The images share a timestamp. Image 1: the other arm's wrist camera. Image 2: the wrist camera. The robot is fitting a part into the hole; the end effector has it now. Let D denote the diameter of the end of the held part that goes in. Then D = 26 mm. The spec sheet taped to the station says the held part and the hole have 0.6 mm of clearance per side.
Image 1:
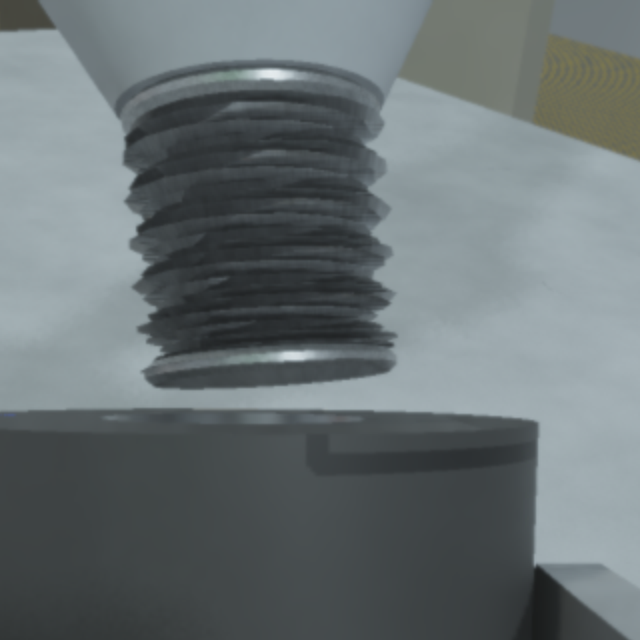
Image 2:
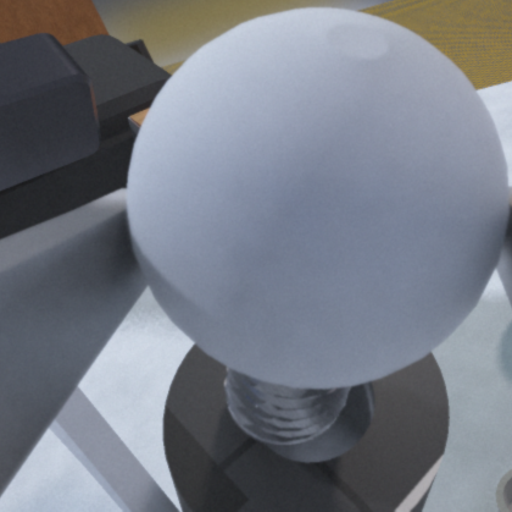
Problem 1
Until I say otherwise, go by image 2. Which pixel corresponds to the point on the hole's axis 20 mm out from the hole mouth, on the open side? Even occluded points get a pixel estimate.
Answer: (316, 350)

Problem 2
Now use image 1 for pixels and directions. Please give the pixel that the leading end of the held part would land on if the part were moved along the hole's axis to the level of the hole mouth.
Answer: (273, 419)

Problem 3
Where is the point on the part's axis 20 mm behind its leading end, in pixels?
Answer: (256, 173)

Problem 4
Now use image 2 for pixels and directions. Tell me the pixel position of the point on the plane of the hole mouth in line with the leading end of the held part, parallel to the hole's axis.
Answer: (286, 399)

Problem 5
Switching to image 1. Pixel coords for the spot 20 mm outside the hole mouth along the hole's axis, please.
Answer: (233, 218)

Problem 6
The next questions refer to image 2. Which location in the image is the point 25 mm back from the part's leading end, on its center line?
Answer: (300, 323)

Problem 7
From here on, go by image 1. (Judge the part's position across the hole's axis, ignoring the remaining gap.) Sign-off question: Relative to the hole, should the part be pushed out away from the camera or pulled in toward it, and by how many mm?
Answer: Out away from the camera, 4.4 mm

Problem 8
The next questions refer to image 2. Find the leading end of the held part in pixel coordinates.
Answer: (286, 390)

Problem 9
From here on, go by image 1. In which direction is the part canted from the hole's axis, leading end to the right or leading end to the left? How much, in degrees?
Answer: Right, 4 degrees

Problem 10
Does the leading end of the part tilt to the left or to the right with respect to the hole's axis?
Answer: Right

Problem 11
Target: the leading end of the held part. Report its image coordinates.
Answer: (273, 379)

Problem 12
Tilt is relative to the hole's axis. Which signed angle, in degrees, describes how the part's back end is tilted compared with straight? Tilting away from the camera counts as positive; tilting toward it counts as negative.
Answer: +4°

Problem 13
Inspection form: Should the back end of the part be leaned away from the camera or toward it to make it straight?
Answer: The back end should be leaned 4° toward the camera.

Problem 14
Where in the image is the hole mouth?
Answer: (235, 417)

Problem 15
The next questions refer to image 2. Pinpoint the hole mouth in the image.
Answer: (313, 399)
